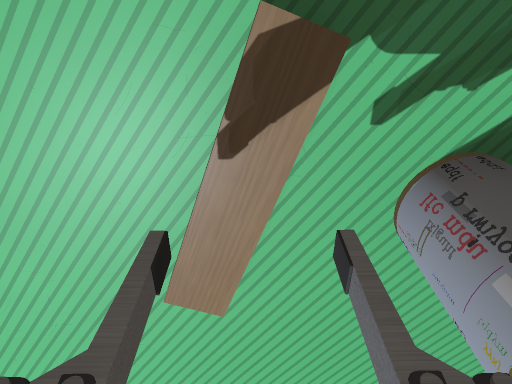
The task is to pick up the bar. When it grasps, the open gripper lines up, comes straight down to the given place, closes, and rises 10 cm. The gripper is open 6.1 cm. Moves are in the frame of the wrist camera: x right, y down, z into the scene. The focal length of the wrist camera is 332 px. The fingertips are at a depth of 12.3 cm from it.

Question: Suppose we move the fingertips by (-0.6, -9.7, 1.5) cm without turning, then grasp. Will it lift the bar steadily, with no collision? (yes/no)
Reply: no

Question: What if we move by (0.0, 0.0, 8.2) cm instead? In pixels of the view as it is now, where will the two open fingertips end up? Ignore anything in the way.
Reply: (204, 223) and (303, 222)

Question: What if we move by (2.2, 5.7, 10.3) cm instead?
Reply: (240, 304) and (330, 304)

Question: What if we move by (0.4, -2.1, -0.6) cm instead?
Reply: (176, 185) and (349, 185)

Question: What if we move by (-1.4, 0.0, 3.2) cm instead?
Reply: (157, 233) and (288, 232)

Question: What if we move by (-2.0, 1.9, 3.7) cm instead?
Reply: (148, 272) and (275, 271)

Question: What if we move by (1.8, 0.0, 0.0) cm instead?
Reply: (217, 244) and (382, 243)
